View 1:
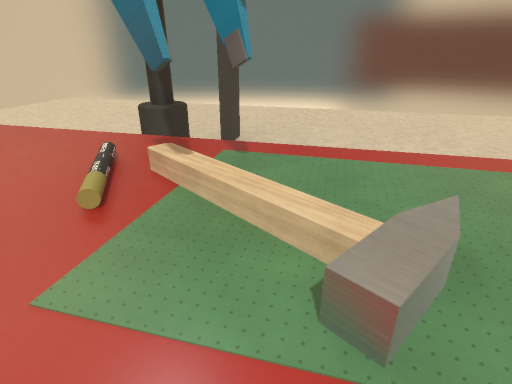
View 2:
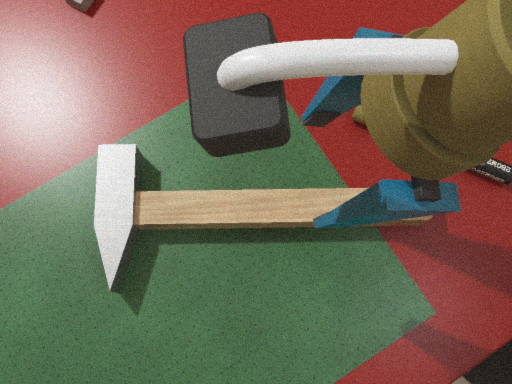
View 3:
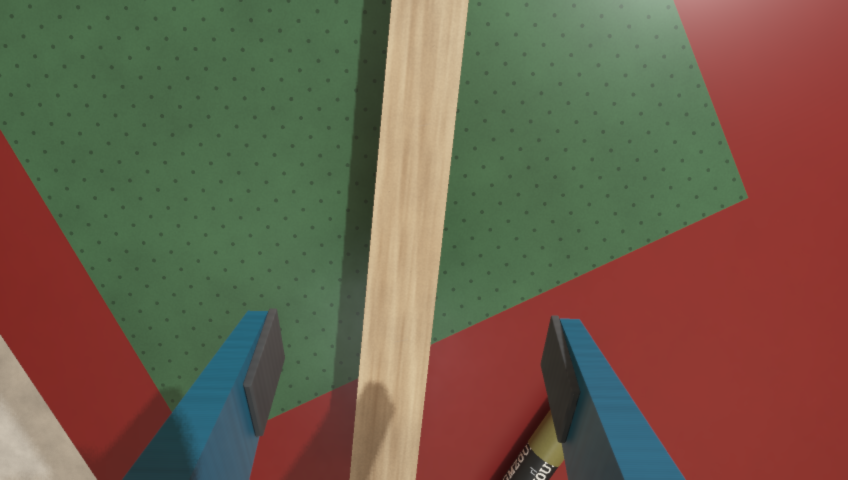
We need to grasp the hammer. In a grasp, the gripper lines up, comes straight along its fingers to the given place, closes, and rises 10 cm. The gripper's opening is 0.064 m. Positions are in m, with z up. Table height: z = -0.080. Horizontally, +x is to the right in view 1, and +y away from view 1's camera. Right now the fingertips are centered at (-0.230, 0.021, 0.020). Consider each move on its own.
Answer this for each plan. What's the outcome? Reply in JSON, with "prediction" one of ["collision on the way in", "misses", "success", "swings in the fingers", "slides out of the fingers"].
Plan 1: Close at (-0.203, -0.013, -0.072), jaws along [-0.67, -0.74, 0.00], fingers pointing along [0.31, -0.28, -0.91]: {"prediction": "swings in the fingers"}
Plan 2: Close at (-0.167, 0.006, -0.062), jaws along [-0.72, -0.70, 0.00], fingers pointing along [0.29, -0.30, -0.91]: {"prediction": "collision on the way in"}
